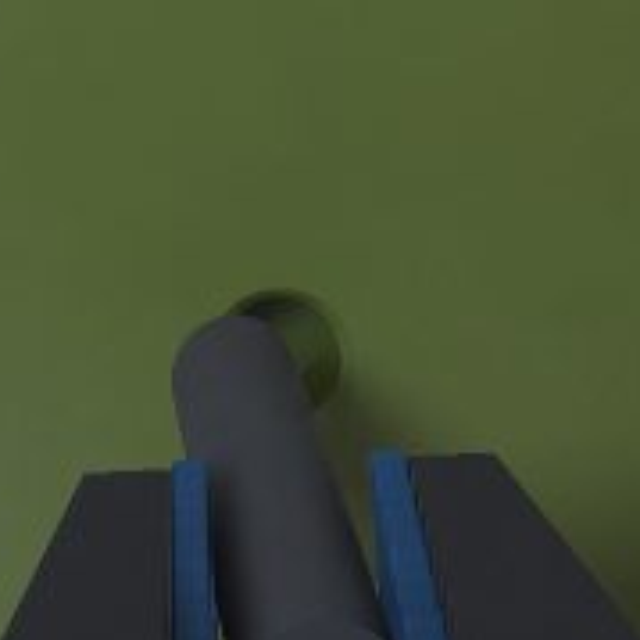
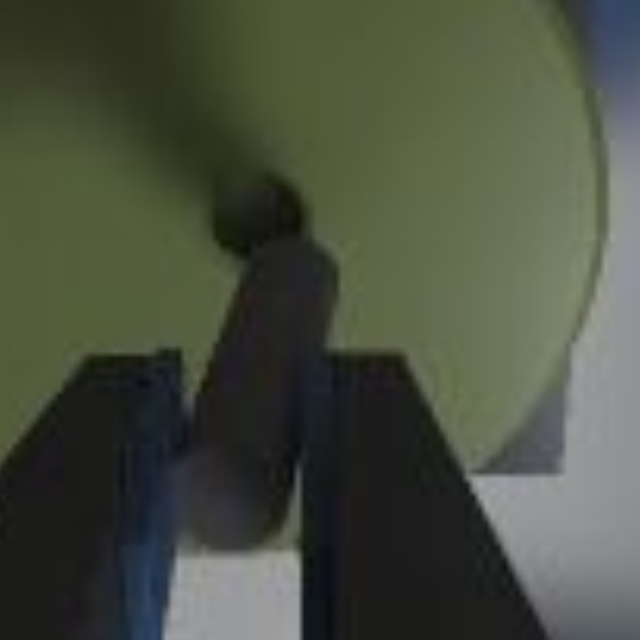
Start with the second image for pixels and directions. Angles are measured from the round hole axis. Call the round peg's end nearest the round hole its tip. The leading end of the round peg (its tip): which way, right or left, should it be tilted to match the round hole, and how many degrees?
Left, 5.8°

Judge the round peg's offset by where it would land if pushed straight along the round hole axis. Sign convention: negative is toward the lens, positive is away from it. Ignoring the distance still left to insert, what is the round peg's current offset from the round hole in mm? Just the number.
2.6

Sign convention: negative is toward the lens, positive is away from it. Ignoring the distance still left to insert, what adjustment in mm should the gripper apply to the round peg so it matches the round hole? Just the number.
-2.6

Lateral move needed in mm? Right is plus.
-4.5 mm
